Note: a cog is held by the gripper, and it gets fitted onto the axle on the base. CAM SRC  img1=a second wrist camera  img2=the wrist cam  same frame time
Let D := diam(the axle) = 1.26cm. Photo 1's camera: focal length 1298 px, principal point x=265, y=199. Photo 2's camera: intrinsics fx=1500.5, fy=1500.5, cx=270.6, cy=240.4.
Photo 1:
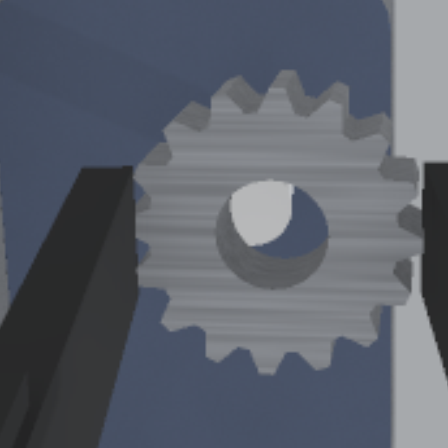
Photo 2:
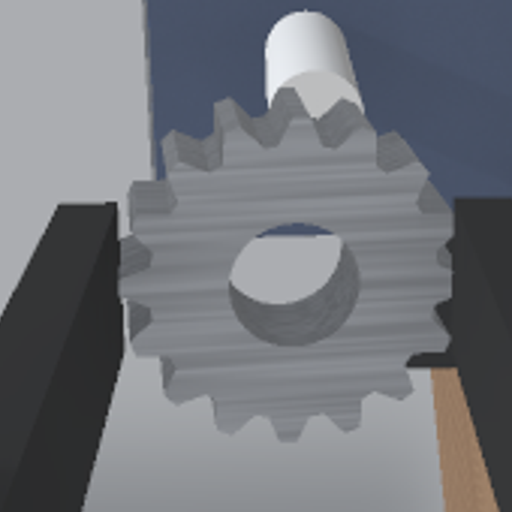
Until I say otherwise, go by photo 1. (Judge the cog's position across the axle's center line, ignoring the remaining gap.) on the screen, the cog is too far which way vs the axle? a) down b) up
b
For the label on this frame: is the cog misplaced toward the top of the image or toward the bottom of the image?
Top
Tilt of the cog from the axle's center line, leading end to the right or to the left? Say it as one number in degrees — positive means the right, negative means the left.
6
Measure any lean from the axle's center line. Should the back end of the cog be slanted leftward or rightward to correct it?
It should be slanted rightward.
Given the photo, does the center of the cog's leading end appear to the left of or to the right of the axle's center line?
right
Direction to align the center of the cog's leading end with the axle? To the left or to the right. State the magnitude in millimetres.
5.2 mm left
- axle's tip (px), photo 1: x=251, y=207
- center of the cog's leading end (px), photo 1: x=283, y=208
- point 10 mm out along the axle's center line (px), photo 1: x=249, y=224
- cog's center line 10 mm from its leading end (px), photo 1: x=274, y=229
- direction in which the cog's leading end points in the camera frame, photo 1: [0.13, -0.26, 0.96]
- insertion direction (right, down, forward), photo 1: [0.02, -0.26, 0.97]
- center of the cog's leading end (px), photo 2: x=280, y=246
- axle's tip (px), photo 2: x=316, y=117
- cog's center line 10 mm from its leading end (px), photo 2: x=291, y=277
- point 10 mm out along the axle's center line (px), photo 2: x=319, y=137
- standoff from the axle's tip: 28.6 mm
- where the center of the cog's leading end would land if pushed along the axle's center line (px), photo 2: x=276, y=173
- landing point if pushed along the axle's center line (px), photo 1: x=285, y=159
